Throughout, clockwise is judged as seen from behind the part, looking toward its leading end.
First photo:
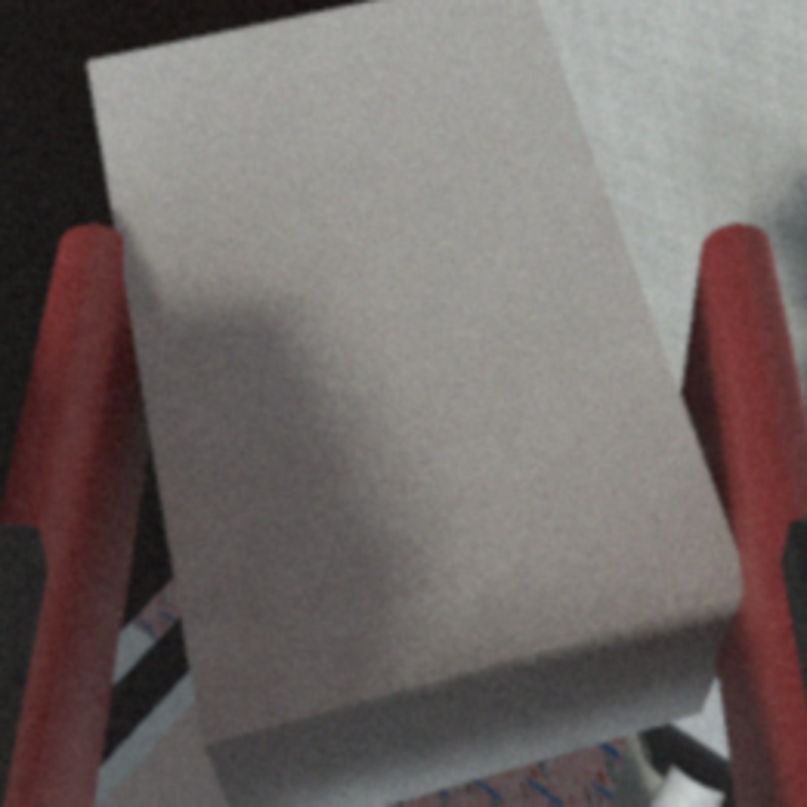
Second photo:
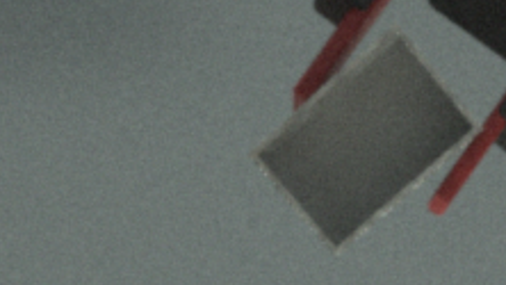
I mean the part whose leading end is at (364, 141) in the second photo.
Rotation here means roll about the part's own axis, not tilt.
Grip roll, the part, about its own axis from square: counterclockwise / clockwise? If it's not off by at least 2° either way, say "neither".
counterclockwise
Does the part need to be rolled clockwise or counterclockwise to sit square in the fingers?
clockwise
